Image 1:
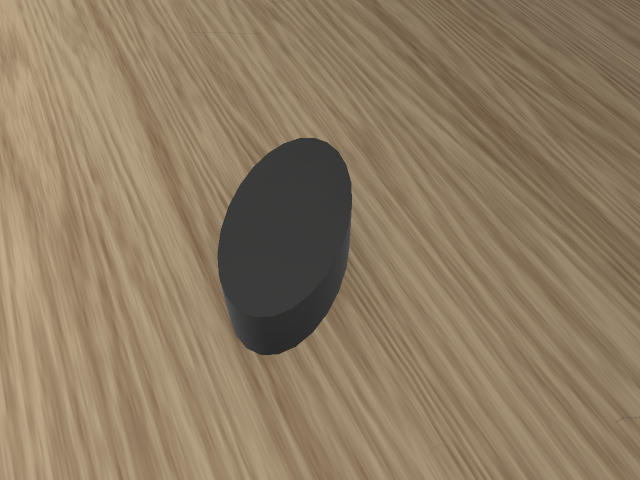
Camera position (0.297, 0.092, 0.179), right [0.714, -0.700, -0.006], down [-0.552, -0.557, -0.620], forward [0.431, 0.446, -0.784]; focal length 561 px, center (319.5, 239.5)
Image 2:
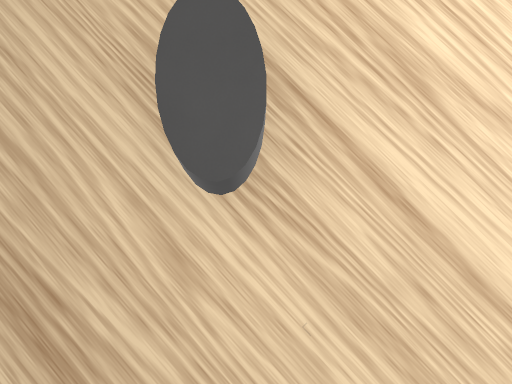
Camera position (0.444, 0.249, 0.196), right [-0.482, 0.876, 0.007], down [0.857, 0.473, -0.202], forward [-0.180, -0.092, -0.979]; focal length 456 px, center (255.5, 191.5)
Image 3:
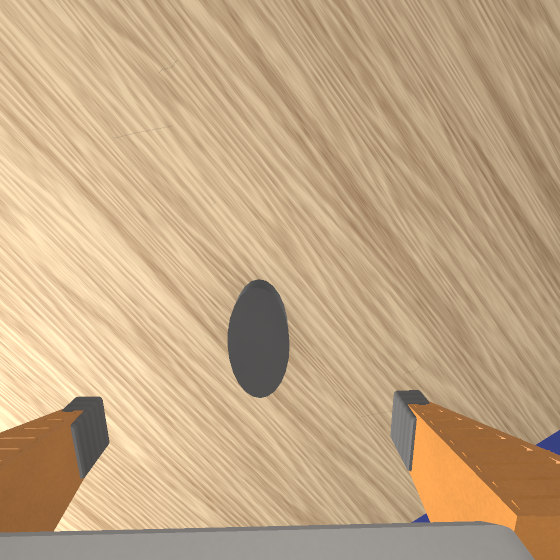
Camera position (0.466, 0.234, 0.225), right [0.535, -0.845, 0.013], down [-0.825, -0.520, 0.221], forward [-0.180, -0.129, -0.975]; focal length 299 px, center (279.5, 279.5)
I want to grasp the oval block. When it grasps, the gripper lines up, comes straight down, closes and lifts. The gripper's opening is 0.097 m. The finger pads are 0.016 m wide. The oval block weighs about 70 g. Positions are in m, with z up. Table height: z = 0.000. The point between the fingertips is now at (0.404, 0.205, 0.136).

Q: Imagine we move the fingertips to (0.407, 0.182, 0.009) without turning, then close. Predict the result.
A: It's held firmly, and lifts cleanly.
